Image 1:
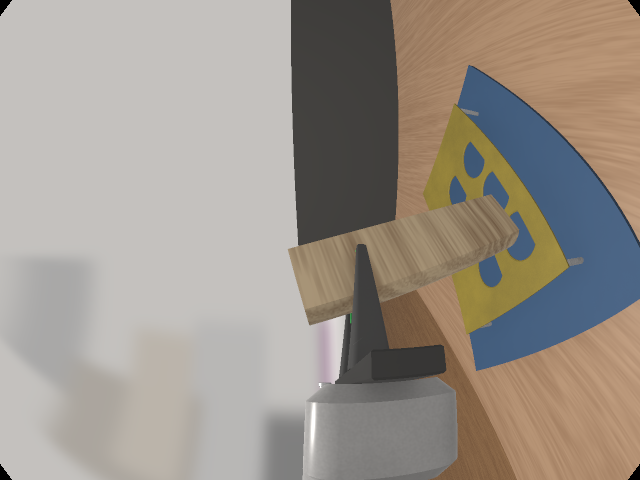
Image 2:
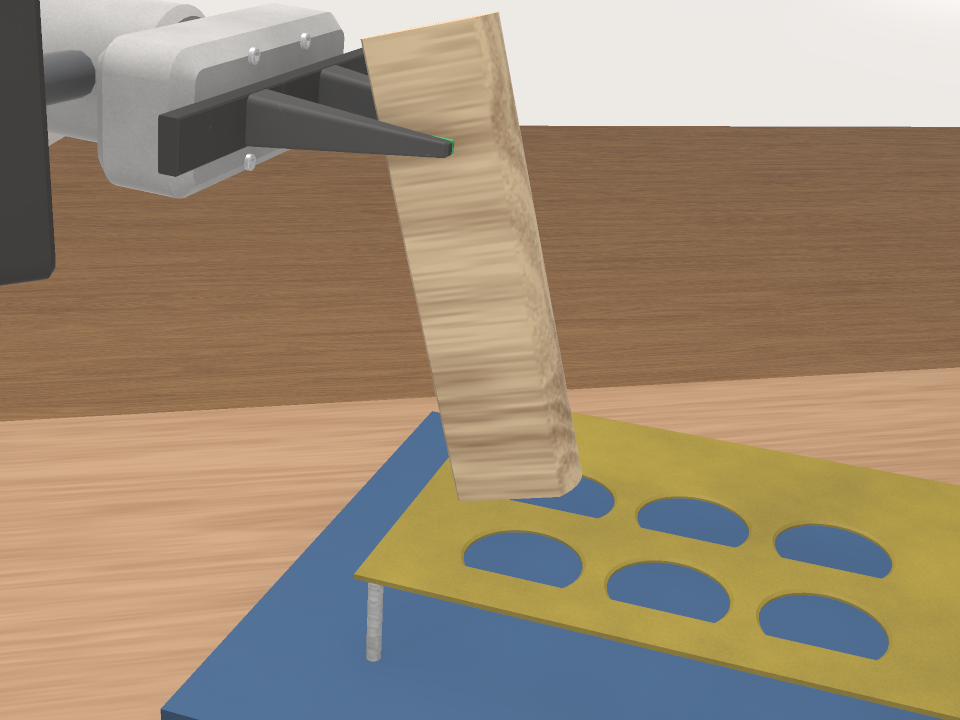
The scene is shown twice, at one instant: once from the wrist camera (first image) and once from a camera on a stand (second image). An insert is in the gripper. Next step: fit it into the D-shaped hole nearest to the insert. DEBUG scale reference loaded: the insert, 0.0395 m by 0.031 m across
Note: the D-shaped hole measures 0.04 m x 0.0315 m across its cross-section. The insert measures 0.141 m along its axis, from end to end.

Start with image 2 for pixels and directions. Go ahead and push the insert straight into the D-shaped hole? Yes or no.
No. Swing the insert's back end 15° right and 5° to the near side, pivoting on its leading end. Shift the insert 3.2 mm right and 16.3 mm to the far side. Then push it straight in.

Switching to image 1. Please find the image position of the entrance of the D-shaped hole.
x=518, y=235

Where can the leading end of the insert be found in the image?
x=497, y=221

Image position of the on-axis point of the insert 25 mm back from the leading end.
x=475, y=230

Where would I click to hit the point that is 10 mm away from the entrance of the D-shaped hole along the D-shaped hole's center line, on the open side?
x=510, y=236

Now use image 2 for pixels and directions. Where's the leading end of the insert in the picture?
x=519, y=483

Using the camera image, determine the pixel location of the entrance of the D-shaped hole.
x=523, y=558

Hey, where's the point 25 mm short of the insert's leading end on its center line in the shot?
x=504, y=409

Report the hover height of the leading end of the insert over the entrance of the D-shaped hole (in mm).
36.4

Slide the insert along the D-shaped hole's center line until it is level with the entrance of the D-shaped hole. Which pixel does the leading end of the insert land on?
x=511, y=583

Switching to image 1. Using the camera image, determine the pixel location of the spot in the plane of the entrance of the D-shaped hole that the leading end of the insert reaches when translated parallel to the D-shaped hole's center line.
x=528, y=222
